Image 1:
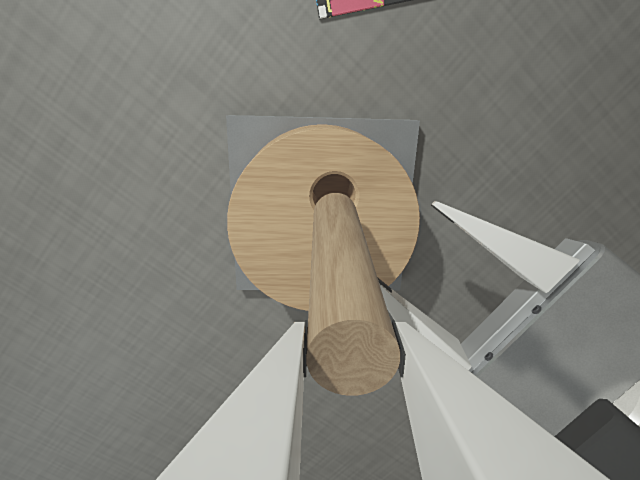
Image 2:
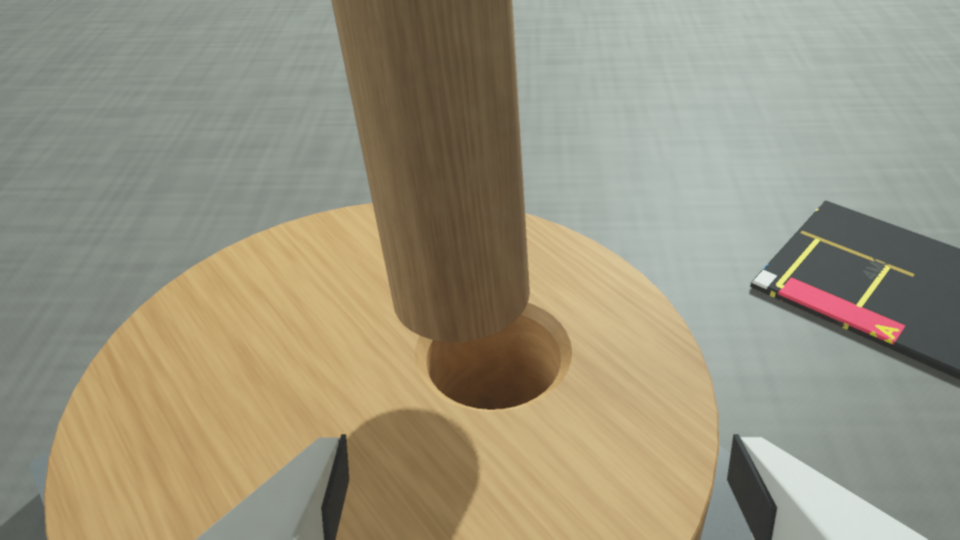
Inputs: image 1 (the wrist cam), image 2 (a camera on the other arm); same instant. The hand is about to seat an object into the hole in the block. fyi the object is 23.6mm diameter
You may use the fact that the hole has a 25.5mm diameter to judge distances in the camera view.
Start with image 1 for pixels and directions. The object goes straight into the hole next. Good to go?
Not yet. Tilt the object's rear end 3° to the right, pivoting on its tip. Move the object 2.4 mm to the right and 5.2 mm toward the viewer. Then slide it straight in.
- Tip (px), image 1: [335, 213]
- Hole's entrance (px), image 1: [334, 196]
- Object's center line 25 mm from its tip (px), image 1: [337, 229]
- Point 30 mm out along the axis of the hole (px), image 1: [339, 210]
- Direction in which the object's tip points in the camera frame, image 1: [0.00, -0.37, 0.93]
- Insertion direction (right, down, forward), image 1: [-0.04, -0.35, 0.93]
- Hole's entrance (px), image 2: [493, 349]
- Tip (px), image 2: [461, 293]
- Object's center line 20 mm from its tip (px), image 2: [448, 197]
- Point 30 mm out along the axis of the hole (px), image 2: [487, 221]
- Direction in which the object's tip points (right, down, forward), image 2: [0.09, 0.78, 0.62]
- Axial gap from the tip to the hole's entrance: 16.9 mm
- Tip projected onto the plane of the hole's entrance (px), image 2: [466, 361]
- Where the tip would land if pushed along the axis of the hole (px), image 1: [332, 205]
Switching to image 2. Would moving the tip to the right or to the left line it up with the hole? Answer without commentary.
Right
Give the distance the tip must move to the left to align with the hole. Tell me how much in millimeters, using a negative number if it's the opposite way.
-5.1
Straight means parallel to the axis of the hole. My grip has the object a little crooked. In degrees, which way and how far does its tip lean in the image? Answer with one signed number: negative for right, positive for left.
-2°
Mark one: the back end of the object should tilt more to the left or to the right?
right
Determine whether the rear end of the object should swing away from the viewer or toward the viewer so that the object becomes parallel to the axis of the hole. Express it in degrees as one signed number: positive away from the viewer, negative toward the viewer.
-1
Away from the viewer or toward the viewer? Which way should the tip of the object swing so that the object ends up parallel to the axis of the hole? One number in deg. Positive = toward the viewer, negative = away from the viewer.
-1
